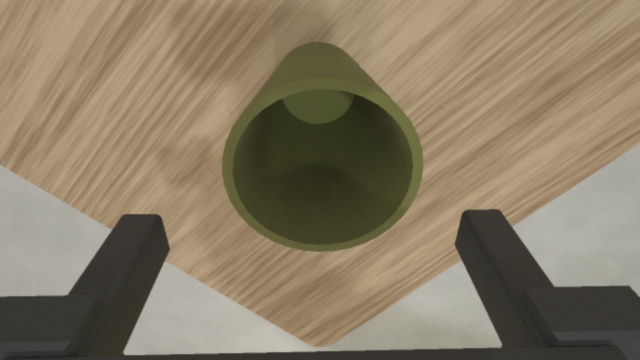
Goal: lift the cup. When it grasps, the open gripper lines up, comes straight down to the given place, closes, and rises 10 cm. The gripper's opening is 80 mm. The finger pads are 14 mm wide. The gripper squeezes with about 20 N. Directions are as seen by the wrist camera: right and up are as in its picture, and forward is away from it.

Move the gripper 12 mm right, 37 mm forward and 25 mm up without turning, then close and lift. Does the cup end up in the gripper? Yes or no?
No
